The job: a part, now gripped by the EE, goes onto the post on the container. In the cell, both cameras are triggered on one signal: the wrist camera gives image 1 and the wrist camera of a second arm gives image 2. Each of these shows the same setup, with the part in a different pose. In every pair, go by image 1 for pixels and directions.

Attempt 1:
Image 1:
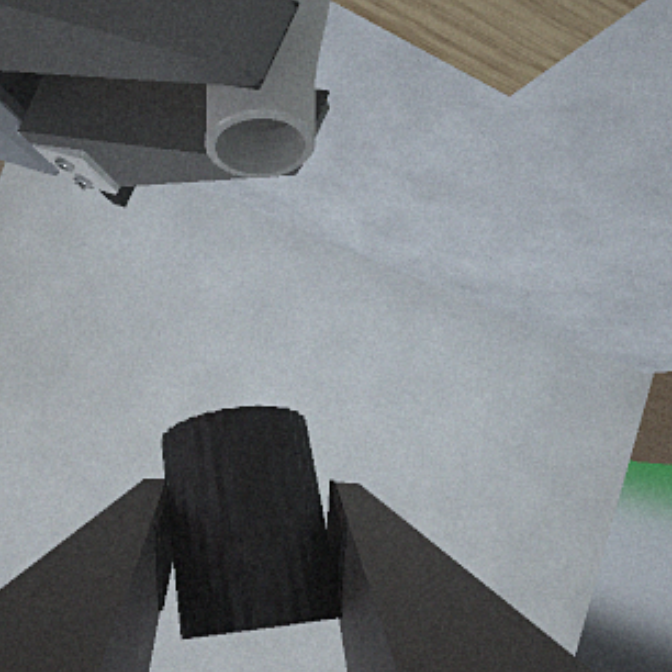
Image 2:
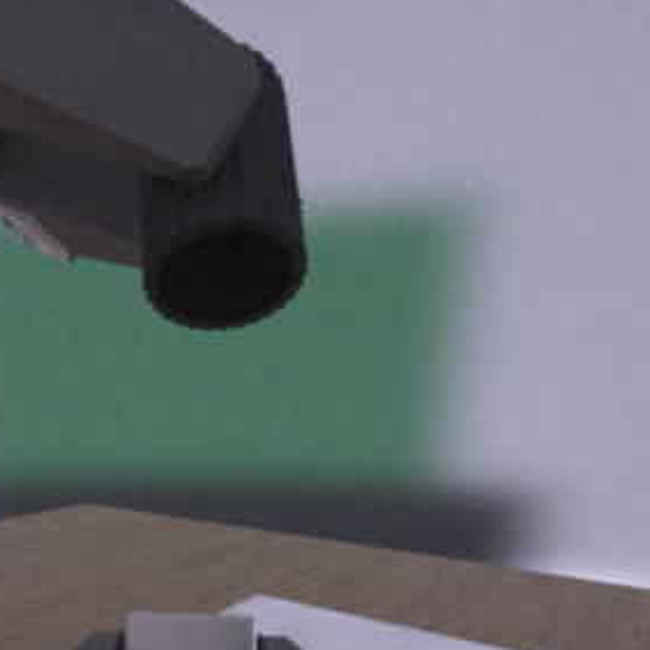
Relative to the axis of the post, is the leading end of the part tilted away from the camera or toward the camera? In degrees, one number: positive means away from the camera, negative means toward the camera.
8

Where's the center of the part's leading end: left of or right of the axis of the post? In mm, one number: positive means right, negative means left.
-3.9

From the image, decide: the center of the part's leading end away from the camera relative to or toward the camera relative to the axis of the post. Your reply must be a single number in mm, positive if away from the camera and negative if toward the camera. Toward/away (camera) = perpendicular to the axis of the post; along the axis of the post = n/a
5.8

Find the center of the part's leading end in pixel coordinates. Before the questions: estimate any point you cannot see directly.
[233, 432]

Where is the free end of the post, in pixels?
[260, 148]

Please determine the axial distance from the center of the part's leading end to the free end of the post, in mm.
49.5 mm

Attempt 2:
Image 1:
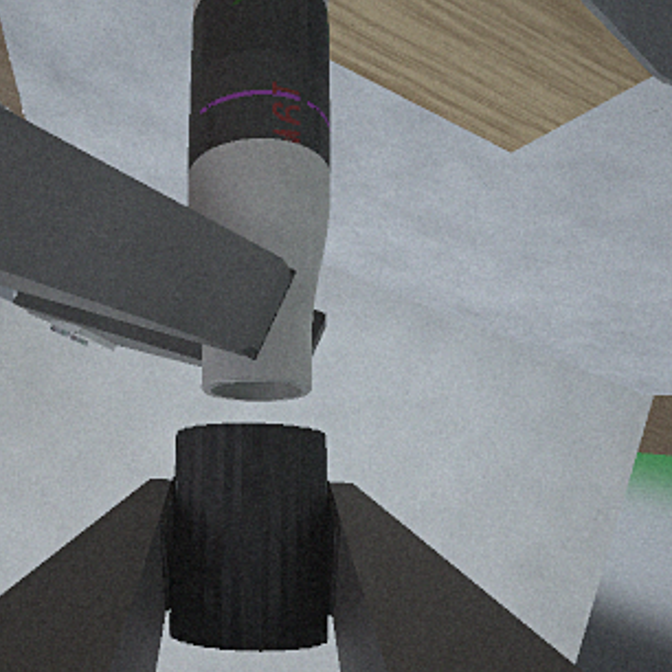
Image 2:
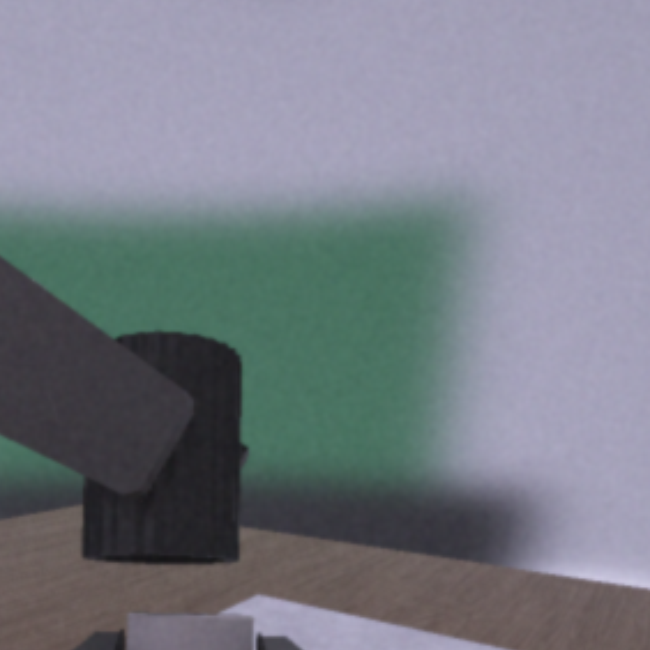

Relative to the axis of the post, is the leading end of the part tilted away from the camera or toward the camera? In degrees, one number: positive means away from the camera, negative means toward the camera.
0

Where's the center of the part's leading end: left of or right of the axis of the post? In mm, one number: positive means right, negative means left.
-0.8

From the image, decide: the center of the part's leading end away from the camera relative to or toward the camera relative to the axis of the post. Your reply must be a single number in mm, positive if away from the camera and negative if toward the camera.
-4.8

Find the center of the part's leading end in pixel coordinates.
[250, 434]

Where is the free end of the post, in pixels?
[256, 391]

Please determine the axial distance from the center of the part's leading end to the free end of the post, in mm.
8.2 mm

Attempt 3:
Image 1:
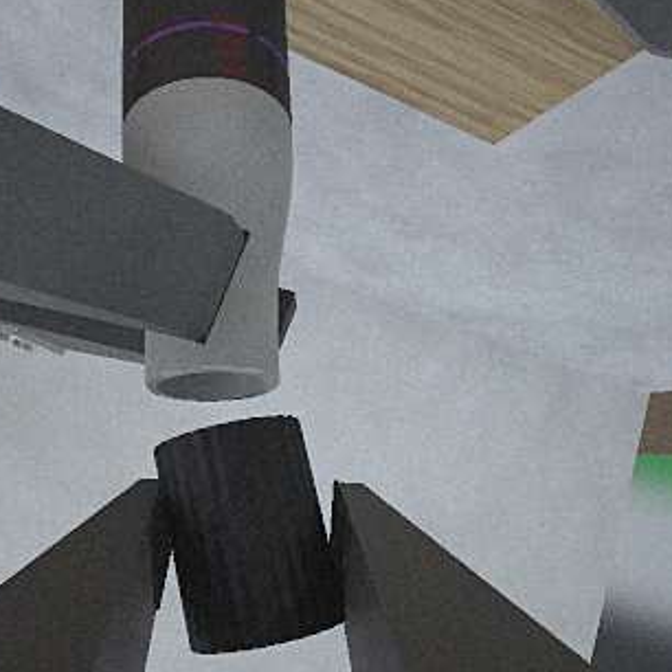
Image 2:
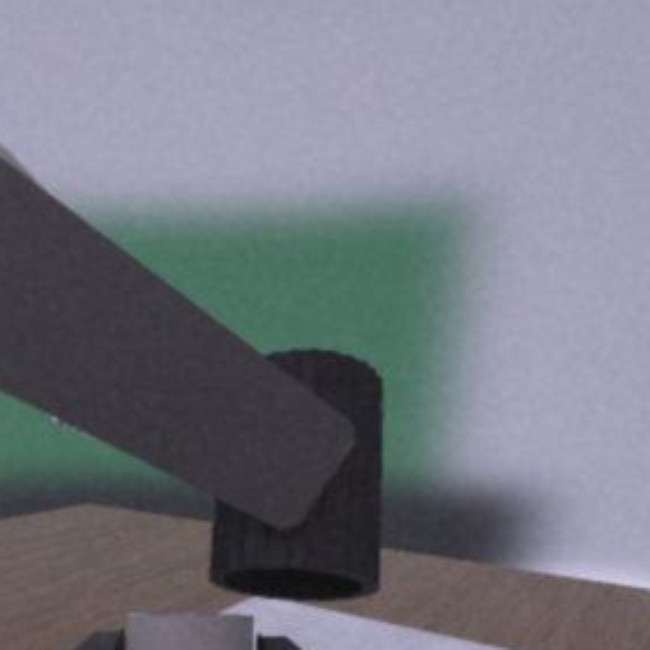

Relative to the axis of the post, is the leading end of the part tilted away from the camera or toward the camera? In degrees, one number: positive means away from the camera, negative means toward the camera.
0

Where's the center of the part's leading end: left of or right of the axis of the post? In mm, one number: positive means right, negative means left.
1.9

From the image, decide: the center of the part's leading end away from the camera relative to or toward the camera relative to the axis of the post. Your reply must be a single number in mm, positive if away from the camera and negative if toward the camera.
15.0

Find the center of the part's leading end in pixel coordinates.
[226, 436]

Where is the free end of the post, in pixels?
[212, 387]

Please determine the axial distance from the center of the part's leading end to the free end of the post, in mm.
4.6 mm
